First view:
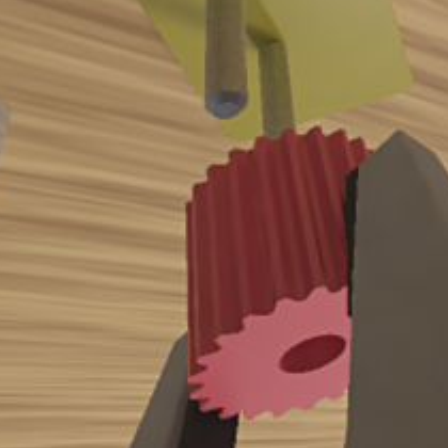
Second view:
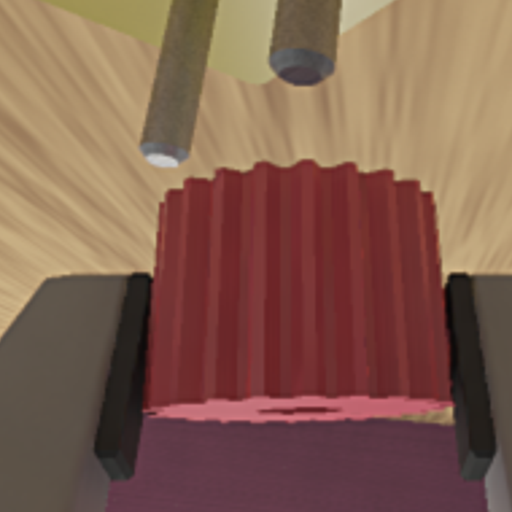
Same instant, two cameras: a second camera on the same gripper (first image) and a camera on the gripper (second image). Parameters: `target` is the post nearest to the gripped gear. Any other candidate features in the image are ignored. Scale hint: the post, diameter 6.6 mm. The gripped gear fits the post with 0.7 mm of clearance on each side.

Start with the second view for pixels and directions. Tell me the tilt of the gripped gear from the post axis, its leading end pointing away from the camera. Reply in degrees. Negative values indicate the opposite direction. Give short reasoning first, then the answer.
If it were straight, the gripped gear would be seen about 72° from end-on
It's seen about 72° from end-on
Its rear end leans 72 - 72 = 0°
So: 0
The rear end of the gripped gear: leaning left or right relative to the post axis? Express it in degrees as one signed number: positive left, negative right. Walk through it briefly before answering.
Leading end at x=298, y=211
10 mm back along its center line: x=299, y=311
If it were straight, that would be at x=287, y=310
The difference has a component of 12.3 px right
At about 10.45 px/mm, that's 12.3 / 10.45 = 1.2 mm
Its rear end leans asin(1.2 / 10) = 7° that way, so its leading end points left
So: -7
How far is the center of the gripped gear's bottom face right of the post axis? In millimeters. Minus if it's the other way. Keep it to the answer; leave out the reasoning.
1.4
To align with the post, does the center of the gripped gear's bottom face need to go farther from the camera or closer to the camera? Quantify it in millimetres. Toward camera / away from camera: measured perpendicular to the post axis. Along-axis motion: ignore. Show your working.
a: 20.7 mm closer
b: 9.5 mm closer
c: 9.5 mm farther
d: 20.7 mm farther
The second view: leading end at x=298, y=211, post at x=300, y=76
The first view: leading end at x=286, y=193, post at x=226, y=111
Let g be the gap along the axis, d the offset away from the second view's camera, and s the offset to the right in the second view
s ≈ 1.4 mm
In the second view it looks 13.5 mm out along the axis: 0.88 g + 0.47 d - 0.01 s = 13.5
In the first view it looks 8.1 mm across the axis (right is positive): 0.76 d + 0.65 s = 8.1
Solving: g = 10.3 mm, d = 9.5 mm
So: b
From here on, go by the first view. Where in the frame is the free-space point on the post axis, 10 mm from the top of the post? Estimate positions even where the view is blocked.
x=227, y=179
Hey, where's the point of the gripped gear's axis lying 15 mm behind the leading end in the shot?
x=306, y=315
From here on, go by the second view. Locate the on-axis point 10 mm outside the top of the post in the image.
x=288, y=173
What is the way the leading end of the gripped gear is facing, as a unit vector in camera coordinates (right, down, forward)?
[-0.02, -0.90, 0.44]
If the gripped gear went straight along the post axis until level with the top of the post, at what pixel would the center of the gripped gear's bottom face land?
x=309, y=119
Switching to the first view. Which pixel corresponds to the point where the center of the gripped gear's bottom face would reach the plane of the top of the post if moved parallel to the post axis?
x=279, y=124
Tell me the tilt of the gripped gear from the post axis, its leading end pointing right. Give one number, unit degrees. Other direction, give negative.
-4
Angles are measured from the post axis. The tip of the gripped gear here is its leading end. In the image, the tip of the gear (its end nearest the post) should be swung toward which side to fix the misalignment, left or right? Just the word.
right
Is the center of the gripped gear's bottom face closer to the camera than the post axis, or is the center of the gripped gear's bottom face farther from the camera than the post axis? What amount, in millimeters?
farther, 5.4 mm
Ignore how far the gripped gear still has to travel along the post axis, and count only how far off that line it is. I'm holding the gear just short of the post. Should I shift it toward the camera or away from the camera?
I should shift it toward the camera.
